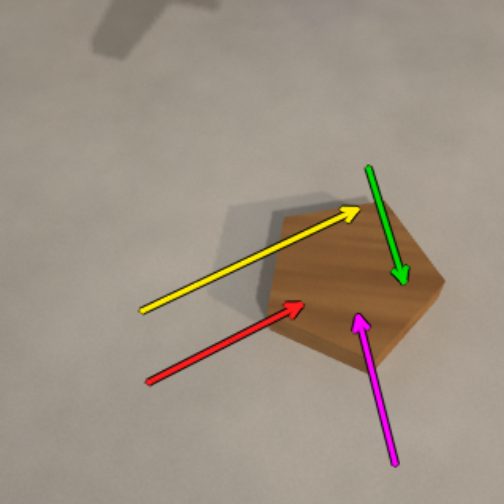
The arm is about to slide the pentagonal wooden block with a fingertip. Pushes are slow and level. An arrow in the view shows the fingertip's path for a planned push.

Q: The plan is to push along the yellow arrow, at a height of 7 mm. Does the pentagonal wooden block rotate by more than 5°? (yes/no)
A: yes
